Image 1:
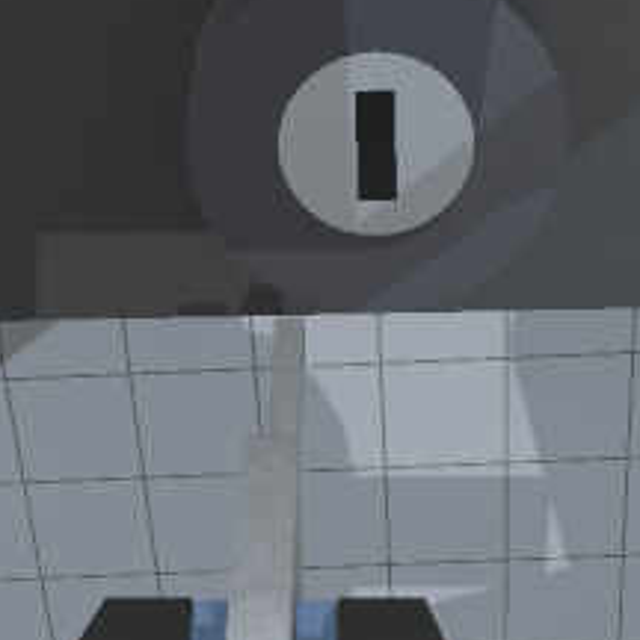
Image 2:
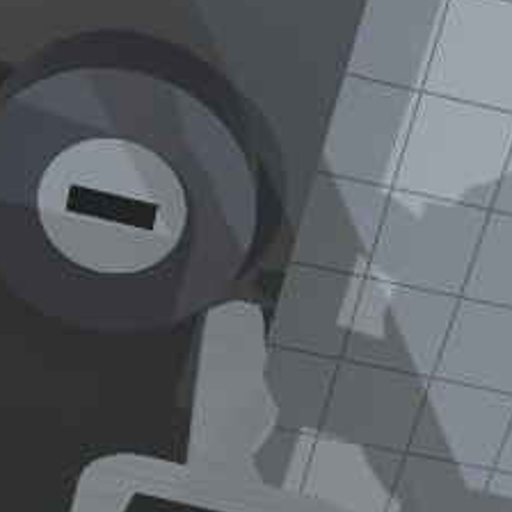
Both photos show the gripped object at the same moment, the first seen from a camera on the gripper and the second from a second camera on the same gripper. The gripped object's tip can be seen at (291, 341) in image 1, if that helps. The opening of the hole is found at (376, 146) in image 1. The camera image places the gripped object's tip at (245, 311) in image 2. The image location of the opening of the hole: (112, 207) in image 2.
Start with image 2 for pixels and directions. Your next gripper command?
Shift the gripped object 13 mm left and 8 mm to the near side. Then guide it straight in.

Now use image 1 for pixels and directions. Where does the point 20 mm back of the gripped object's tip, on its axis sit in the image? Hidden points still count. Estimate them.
(282, 496)

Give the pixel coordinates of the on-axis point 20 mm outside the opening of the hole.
(381, 287)

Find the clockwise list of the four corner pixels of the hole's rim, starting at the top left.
(355, 90), (395, 89), (396, 199), (357, 200)

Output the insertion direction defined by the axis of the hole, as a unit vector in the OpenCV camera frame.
[0.00, -0.59, 0.80]

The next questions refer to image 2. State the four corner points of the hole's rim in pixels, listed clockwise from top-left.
(70, 183), (158, 204), (152, 231), (65, 210)

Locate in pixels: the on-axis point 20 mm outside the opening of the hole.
(87, 320)

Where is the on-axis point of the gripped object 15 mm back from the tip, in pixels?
(238, 400)

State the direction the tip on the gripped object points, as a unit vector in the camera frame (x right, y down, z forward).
[0.01, -0.59, 0.81]

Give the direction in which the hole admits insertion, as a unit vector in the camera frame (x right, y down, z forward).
[-0.01, -0.59, 0.81]

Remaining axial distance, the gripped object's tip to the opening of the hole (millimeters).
2 mm

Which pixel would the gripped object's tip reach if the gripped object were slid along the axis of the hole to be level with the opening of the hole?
(246, 301)

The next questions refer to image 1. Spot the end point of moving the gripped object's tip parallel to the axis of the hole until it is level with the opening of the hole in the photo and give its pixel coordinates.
(291, 328)

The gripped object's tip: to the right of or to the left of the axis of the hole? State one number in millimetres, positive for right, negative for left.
-6
